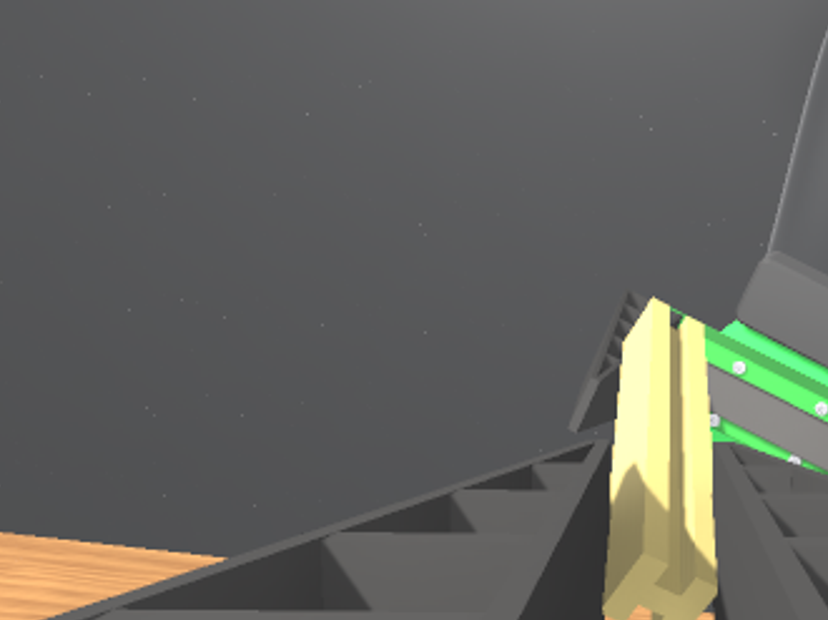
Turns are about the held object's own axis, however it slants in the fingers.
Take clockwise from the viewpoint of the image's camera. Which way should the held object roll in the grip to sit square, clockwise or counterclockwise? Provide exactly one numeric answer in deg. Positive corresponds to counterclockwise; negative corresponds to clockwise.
30

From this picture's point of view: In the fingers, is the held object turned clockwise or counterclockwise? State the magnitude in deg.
30° clockwise

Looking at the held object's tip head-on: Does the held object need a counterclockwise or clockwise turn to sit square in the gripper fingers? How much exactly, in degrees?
30° clockwise

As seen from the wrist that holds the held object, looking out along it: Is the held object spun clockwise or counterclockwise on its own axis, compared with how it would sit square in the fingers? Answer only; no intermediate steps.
Clockwise
